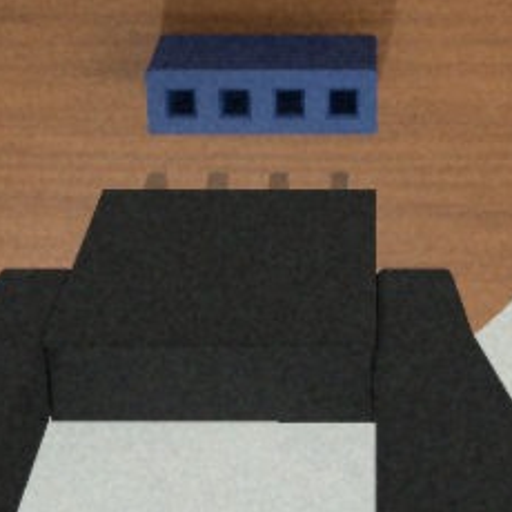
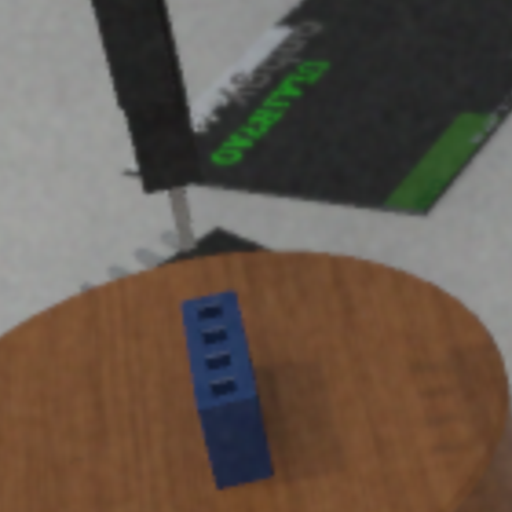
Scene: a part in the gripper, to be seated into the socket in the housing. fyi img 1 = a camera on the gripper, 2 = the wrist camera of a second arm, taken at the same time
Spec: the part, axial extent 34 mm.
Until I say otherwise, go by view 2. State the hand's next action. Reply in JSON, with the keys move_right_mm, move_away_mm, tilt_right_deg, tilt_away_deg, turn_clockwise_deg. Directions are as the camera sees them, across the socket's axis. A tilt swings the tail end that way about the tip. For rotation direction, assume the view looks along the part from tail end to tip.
{"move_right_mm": 0.2, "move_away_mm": 0.1, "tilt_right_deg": 0, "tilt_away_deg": 0, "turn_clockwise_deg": 0}
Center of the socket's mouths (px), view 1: (261, 103)
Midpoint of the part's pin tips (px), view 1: (249, 180)
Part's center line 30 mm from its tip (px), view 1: (216, 354)
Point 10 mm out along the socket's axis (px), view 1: (254, 142)
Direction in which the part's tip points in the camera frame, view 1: [0.00, -0.43, 0.90]
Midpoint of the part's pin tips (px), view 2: (182, 209)
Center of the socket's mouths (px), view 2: (216, 347)
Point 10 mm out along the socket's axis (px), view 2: (199, 272)
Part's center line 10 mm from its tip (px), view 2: (163, 129)
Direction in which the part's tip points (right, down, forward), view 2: [0.14, 0.87, 0.47]
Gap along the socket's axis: 18.3 mm
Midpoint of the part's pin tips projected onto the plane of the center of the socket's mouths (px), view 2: (215, 348)
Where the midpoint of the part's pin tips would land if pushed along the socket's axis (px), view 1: (263, 105)
